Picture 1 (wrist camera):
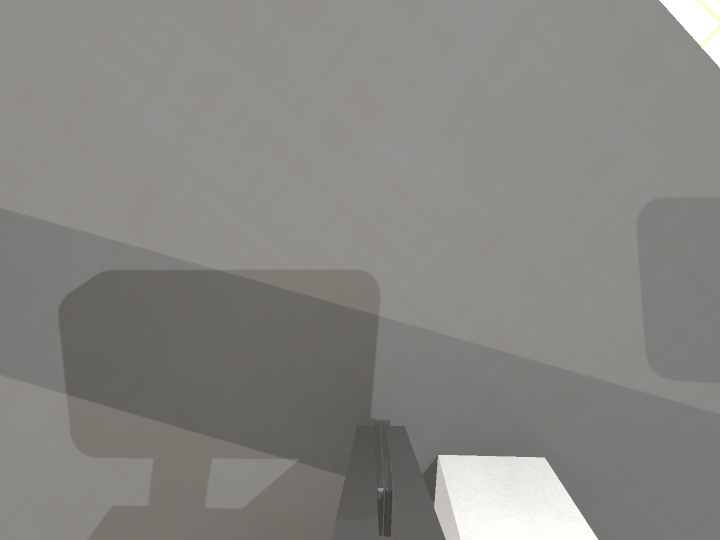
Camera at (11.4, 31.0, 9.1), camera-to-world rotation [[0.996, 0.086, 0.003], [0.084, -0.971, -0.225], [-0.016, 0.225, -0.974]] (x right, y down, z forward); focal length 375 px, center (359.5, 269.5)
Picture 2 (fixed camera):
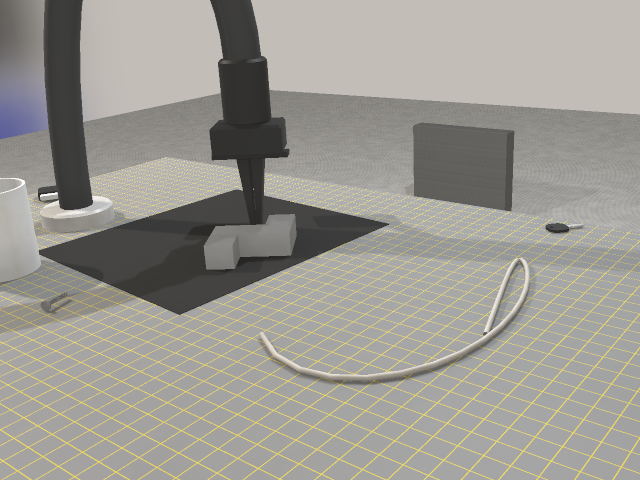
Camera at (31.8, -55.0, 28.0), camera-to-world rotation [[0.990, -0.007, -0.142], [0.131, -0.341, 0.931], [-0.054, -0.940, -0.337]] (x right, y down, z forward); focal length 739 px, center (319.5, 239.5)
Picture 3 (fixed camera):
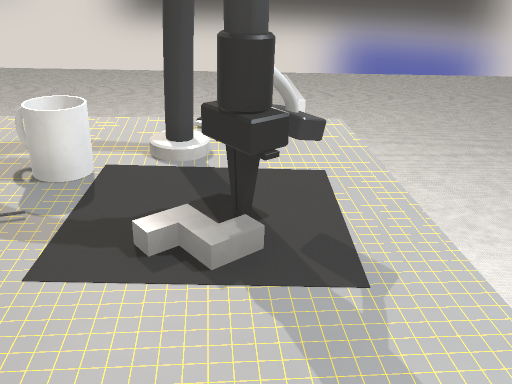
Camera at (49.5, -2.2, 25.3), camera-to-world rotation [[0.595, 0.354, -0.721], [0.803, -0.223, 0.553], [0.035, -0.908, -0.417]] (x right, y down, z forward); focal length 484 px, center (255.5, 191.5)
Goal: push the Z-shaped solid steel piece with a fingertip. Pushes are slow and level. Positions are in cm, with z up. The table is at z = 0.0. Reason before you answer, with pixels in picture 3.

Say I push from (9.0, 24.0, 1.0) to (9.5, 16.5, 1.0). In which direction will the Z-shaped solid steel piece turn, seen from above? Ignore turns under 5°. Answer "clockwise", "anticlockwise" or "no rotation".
Center of mass: (198, 234)
Path: (219, 208) to (160, 228)
Looking along the push, its line passes 3.8 cm right of the center of mass.
Pushing on the right turns it counterclockwise.
Answer: anticlockwise
